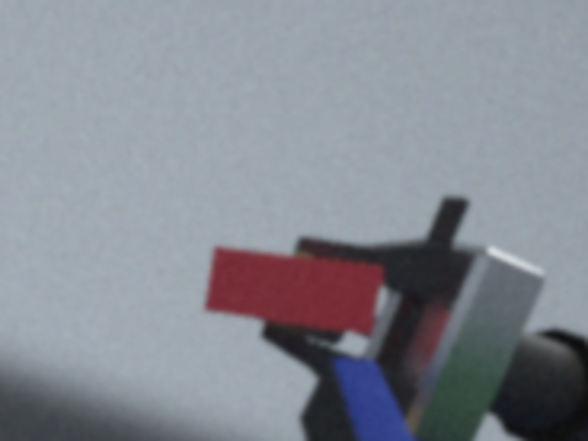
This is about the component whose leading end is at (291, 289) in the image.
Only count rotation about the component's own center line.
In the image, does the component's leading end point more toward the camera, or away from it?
toward
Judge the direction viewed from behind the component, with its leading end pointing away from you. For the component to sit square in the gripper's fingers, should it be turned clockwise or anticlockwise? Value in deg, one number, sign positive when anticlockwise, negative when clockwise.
12.1
